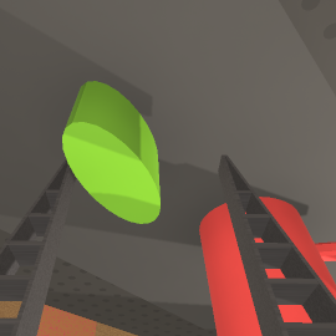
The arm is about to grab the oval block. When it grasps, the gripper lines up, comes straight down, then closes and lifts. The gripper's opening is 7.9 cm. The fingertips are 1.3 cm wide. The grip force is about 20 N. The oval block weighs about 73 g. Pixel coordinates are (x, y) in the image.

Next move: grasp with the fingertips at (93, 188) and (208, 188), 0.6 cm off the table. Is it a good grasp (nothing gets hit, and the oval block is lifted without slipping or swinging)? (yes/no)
no
